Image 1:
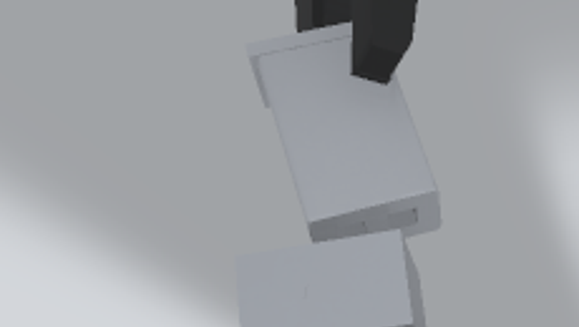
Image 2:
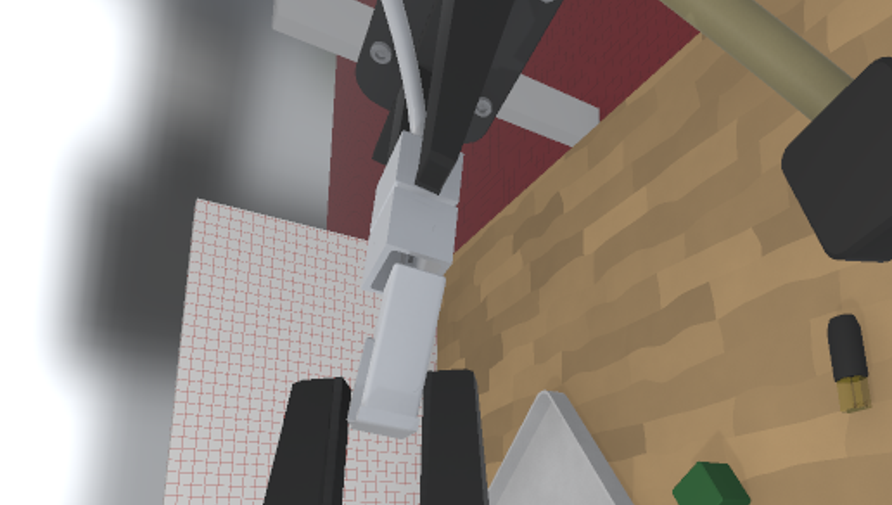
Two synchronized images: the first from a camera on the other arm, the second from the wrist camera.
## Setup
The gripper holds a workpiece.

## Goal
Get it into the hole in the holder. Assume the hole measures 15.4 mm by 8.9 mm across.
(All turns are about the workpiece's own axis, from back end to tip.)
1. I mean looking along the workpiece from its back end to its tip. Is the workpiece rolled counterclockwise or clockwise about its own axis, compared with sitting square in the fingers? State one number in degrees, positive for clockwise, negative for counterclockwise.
22

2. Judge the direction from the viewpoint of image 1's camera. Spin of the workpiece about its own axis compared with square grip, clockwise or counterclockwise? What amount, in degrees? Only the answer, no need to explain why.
Counterclockwise, 22°
